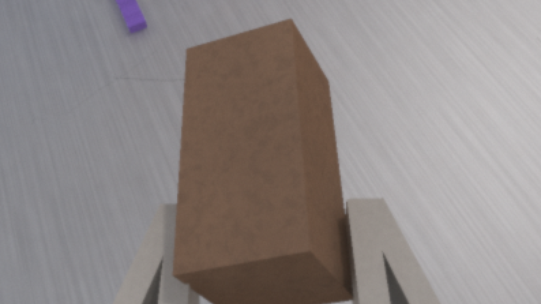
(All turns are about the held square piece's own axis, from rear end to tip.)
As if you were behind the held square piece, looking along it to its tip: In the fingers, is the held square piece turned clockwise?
No

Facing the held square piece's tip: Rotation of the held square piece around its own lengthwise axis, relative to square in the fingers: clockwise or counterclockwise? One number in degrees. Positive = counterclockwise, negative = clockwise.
-20
